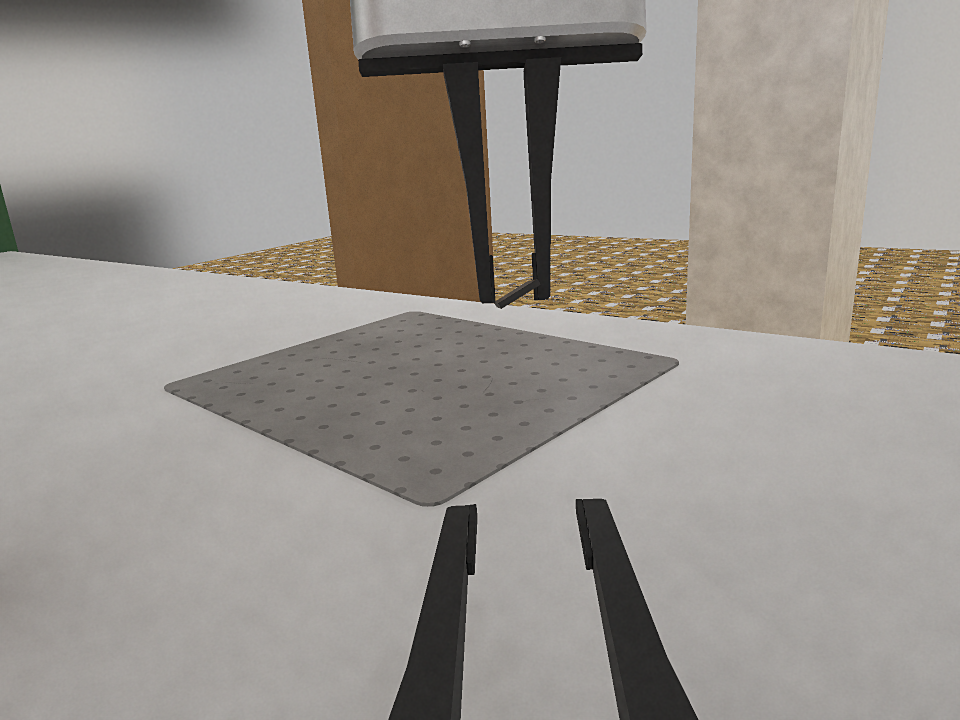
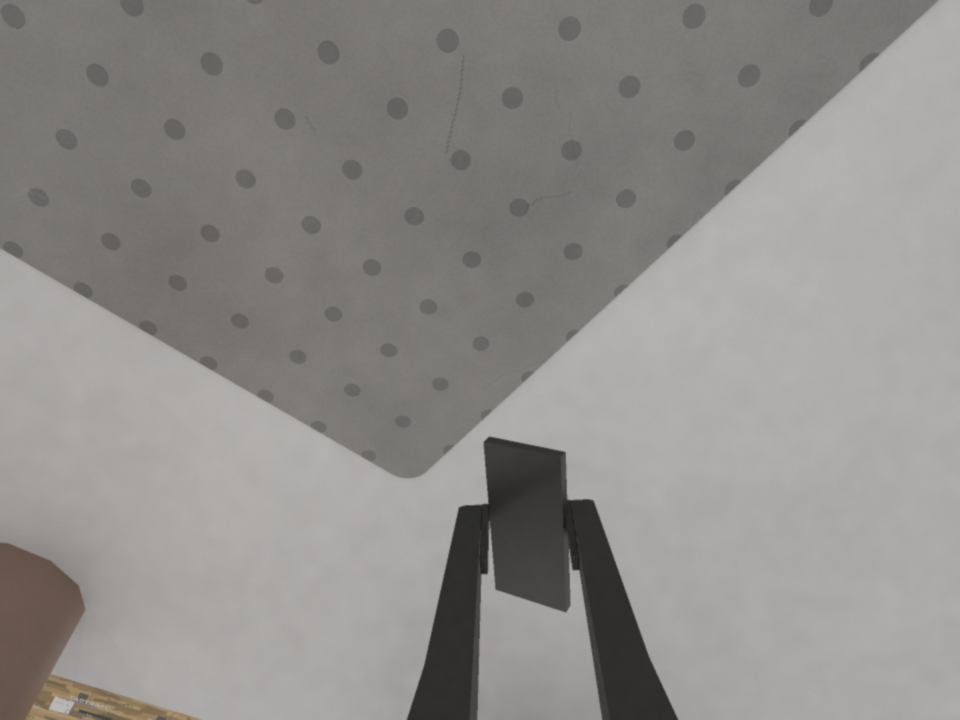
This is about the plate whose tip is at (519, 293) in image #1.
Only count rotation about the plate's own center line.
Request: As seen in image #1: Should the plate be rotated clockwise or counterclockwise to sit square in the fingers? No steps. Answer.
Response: clockwise
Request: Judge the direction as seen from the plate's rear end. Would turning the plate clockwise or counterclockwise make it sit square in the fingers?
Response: counterclockwise
